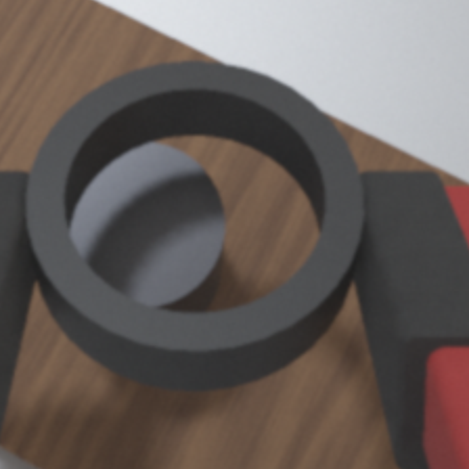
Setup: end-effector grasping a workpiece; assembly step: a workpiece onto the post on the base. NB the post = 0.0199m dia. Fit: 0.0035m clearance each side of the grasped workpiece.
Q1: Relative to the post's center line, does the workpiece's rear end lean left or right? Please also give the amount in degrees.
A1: right, 0.3°
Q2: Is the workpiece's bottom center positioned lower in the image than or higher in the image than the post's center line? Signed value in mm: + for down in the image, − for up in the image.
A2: +6
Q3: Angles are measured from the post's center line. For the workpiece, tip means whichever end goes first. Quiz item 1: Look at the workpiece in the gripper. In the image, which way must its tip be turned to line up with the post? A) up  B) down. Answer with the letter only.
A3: A
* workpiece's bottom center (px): [194, 239]
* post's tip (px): [140, 222]
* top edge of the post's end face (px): [142, 142]
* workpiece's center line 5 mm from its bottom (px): [194, 214]
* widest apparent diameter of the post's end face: 169 px
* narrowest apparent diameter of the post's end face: 164 px
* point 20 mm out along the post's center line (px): [134, 170]
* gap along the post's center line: 14 mm
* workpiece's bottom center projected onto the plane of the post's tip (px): [194, 271]
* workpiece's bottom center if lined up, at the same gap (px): [136, 188]
